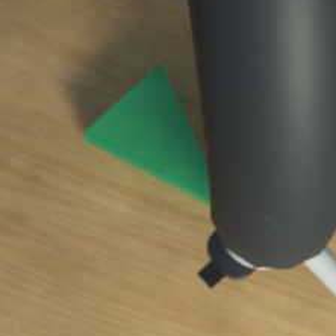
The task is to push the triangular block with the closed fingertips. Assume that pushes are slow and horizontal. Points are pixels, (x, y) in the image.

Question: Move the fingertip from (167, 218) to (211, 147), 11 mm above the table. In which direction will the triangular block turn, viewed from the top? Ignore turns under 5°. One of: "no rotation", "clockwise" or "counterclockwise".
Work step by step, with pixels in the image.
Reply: In the image, it goes mostly up.
The center of mass is at (157, 138).
The push's line passes right of the center of mass.
Pushing up, right of the center of mass, turns it counterclockwise.
Answer: counterclockwise
